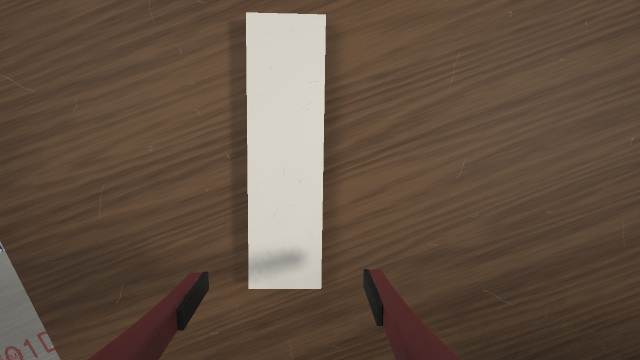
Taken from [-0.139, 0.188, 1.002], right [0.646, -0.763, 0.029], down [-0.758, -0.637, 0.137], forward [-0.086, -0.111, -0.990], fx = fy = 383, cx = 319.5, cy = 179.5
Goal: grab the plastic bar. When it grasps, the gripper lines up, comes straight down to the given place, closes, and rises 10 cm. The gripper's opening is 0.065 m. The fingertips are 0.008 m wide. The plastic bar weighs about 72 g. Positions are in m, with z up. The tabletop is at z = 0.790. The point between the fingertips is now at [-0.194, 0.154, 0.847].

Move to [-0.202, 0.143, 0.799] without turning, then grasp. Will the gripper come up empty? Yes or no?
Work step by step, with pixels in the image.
Open fingertips: [239, 267] and [356, 265]
Their height above the table: 0.009 m
Way in: clear.
The fingers overlap it by 0.006 m from their tips.
Width at the pads: 0.039 m
Once gripped, the pads press on it head-on.
Weight: about 72 g
Center of mass: [286, 156], 0.061 m horizontally from the middle of where it's gripped
The pads can hold that.
Answer: No

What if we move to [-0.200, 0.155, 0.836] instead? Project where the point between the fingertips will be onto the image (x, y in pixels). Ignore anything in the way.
[278, 275]

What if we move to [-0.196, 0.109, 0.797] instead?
[350, 295]
